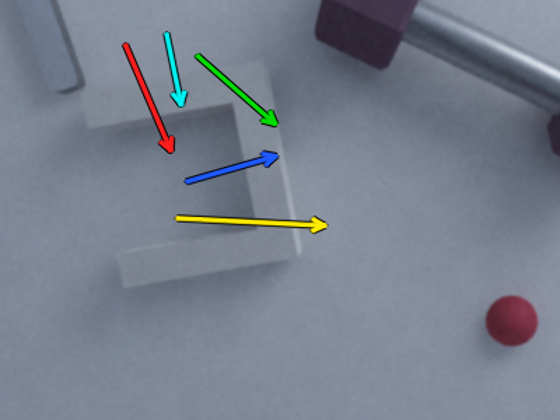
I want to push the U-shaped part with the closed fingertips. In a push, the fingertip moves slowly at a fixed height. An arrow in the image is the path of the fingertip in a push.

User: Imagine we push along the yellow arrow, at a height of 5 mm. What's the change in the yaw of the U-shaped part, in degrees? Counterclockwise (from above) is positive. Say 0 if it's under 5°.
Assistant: 22
